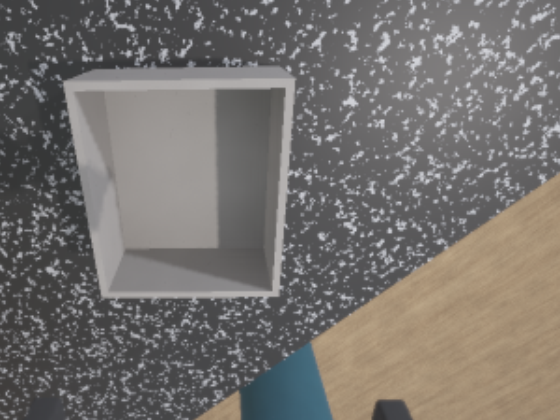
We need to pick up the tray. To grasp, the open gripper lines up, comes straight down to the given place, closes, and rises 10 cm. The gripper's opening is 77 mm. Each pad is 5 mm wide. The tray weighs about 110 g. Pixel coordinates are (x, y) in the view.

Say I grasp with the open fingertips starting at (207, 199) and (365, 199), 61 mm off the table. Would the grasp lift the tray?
No.
